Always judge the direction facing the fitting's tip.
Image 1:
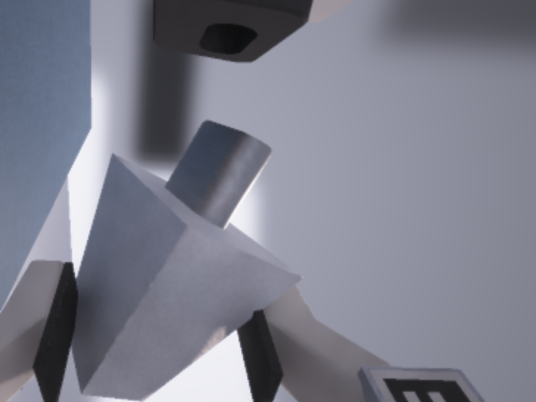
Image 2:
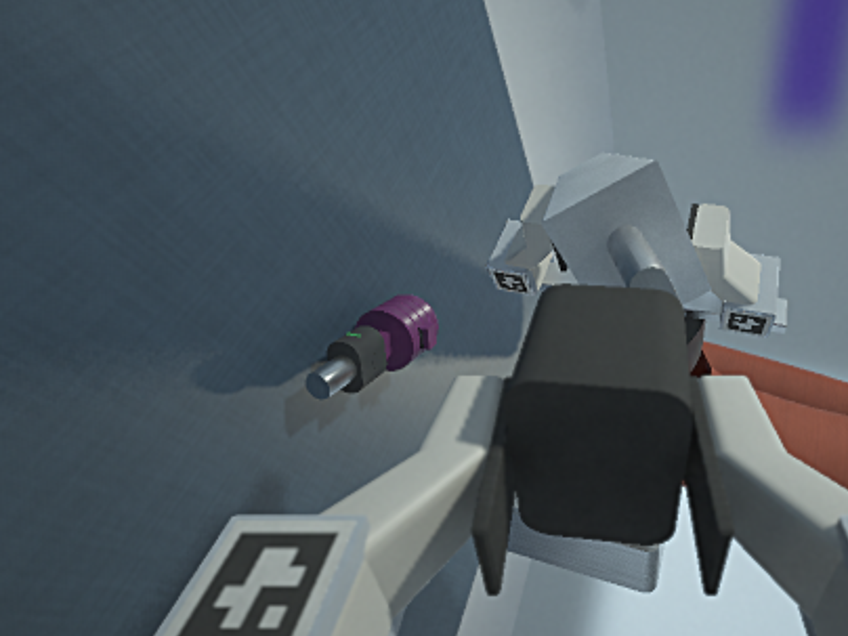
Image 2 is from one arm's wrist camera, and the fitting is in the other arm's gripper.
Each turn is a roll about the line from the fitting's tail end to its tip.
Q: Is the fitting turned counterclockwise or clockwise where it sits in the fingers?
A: counterclockwise
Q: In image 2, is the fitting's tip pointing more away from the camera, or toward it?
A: toward
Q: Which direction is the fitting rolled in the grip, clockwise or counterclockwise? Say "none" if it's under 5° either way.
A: counterclockwise
